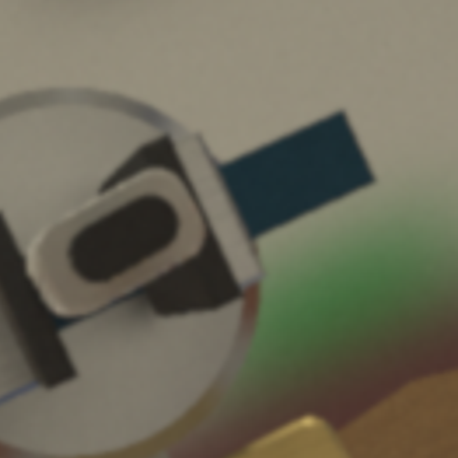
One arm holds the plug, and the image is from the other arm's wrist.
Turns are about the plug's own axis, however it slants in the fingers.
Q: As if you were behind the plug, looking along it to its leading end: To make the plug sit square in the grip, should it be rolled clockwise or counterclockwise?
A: Counterclockwise
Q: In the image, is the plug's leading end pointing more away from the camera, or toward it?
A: Toward
